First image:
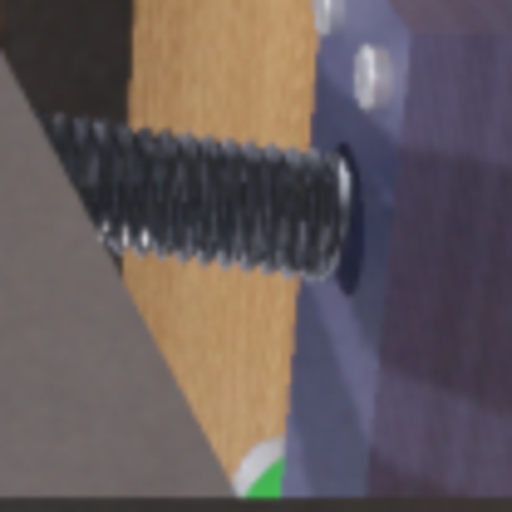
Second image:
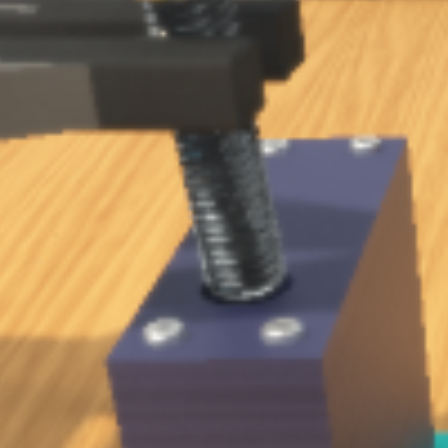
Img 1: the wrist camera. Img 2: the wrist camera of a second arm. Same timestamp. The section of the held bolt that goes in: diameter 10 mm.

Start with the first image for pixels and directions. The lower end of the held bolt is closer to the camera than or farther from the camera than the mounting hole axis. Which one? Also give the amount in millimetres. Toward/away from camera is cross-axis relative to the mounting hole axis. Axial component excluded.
0.1 mm farther

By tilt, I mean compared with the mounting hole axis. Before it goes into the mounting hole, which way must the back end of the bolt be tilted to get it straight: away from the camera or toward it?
The back end must be tilted 5° away from the camera.

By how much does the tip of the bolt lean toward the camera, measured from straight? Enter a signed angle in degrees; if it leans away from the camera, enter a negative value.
-5°

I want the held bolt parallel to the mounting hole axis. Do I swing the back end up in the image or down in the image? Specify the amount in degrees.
8° down
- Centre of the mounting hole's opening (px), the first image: (345, 219)
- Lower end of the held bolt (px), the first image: (333, 218)
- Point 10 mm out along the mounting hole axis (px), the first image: (211, 219)
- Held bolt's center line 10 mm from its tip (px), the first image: (202, 199)
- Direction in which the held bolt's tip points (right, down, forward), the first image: [0.99, 0.15, 0.06]
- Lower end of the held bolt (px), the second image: (246, 279)
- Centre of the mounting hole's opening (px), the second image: (246, 285)
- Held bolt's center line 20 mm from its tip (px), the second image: (216, 135)
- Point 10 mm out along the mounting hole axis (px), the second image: (235, 210)
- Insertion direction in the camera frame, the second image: [0.04, 0.87, 0.48]
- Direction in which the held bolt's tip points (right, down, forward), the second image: [0.06, 0.79, 0.62]
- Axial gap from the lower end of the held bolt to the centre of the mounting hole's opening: 0.9 mm
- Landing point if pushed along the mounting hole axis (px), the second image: (247, 285)
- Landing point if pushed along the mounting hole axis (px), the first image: (344, 218)
